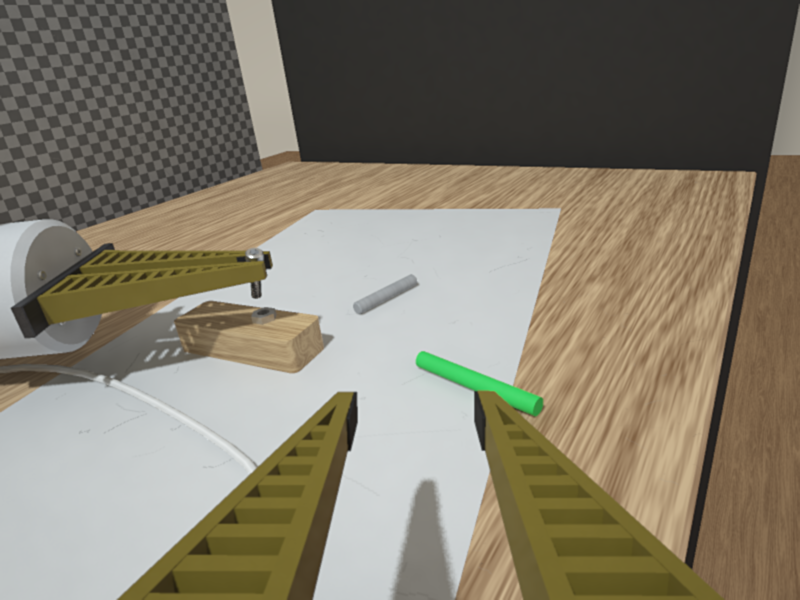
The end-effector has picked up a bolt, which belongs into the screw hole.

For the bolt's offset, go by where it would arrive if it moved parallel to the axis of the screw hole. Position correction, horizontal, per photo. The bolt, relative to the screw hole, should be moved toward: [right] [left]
Right

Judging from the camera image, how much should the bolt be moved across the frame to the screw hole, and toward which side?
1 mm toward the right

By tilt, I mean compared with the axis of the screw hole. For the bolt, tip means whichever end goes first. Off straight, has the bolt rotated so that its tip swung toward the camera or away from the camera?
Away from the camera

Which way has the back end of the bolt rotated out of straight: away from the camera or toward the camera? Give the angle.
Toward the camera, 18°

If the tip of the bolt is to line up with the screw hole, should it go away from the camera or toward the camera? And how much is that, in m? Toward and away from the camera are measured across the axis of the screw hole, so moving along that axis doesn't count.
Away, 0.002 m

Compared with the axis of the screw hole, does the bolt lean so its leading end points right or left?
Left
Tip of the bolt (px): (256, 295)
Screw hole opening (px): (263, 312)
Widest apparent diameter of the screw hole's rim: 13 px
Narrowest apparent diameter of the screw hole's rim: 5 px
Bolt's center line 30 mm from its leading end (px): (254, 252)
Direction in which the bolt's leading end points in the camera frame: [-0.13, 0.76, 0.63]
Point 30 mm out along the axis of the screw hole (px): (251, 264)
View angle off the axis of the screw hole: 66°
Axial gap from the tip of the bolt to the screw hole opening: 0.012 m
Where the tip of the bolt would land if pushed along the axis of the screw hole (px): (261, 314)
